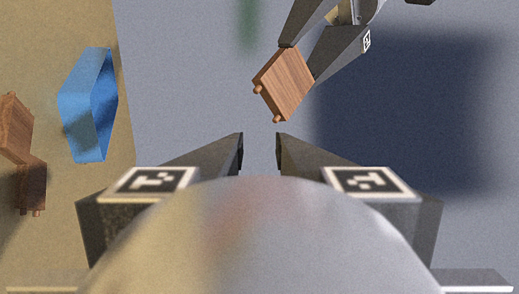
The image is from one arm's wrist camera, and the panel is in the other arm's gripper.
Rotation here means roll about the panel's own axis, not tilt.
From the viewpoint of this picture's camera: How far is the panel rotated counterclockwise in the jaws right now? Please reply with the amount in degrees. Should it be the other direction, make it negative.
16
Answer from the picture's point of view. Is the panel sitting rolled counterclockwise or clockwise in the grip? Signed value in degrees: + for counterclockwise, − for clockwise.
16
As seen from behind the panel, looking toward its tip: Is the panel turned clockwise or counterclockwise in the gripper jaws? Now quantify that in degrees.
clockwise, 16°
